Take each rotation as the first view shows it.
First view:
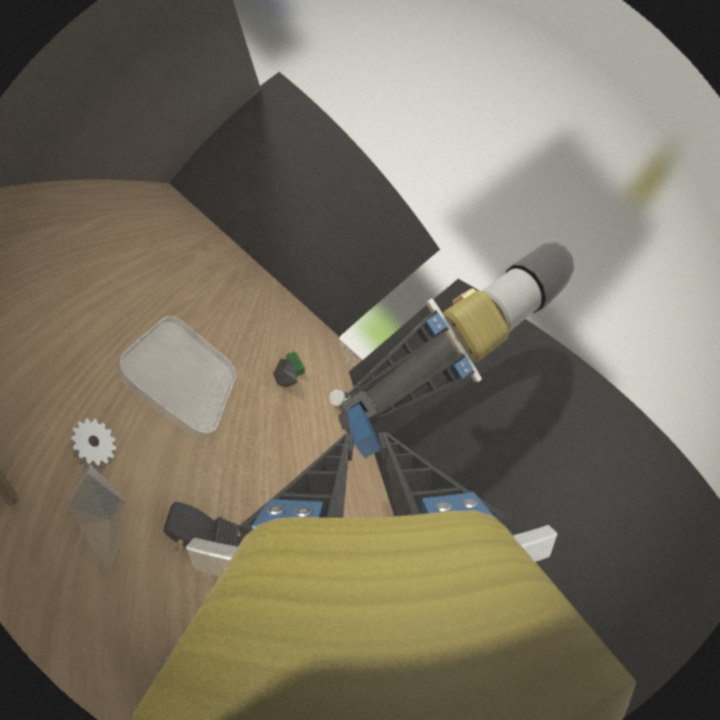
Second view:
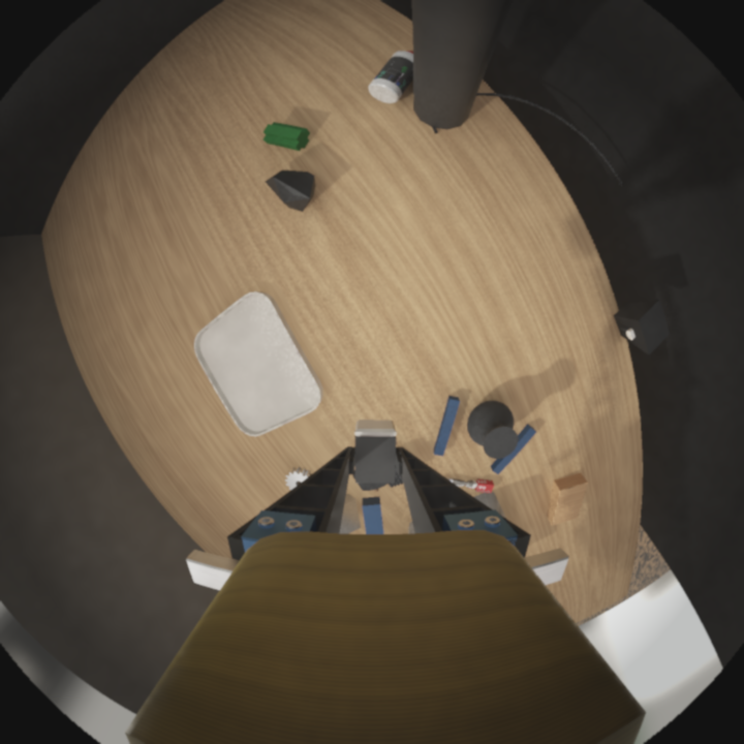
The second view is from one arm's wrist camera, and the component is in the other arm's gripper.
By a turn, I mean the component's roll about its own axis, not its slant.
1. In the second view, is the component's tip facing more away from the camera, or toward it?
toward
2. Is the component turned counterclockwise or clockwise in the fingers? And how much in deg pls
counterclockwise, 31°
